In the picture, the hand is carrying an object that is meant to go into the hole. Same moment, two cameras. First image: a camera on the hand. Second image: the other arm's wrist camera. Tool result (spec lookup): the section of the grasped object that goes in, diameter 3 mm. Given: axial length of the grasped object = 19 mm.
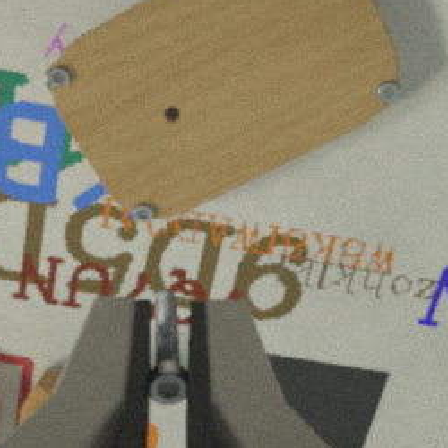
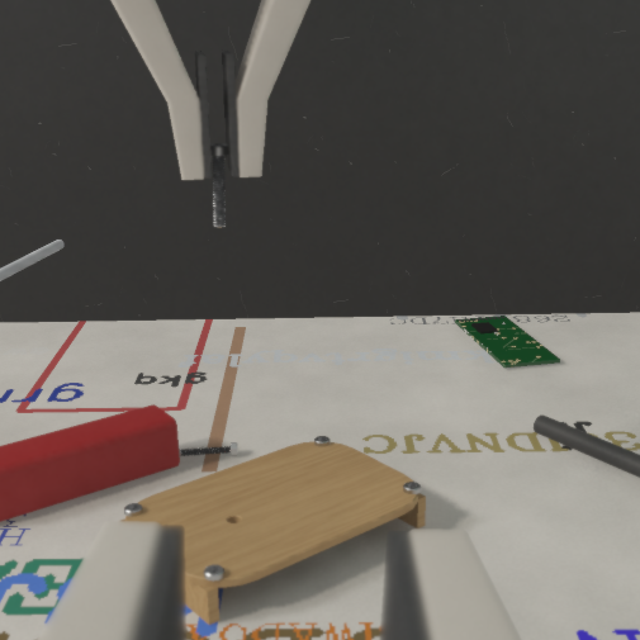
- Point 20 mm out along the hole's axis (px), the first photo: (171, 141)
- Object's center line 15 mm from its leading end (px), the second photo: (218, 161)
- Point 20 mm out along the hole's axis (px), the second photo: (230, 451)
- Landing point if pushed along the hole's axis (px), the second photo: (234, 522)
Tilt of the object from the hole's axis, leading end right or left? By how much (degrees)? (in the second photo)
Left, 2°
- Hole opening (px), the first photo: (172, 114)
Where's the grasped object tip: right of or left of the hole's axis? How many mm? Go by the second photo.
Right, 0.1 mm
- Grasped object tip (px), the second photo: (219, 226)
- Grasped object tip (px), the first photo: (165, 298)
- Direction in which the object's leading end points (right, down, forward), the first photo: [-0.03, -0.38, 0.93]
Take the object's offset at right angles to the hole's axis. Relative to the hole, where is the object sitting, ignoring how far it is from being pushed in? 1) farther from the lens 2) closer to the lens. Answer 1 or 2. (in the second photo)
2
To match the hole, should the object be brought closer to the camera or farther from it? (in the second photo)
Farther
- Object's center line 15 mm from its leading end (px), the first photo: (167, 368)
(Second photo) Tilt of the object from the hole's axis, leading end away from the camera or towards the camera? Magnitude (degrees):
0°
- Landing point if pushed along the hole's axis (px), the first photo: (172, 121)
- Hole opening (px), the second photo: (234, 519)
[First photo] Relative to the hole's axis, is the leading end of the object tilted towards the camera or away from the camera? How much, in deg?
0°
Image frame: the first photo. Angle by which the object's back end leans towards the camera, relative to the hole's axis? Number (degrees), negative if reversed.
0
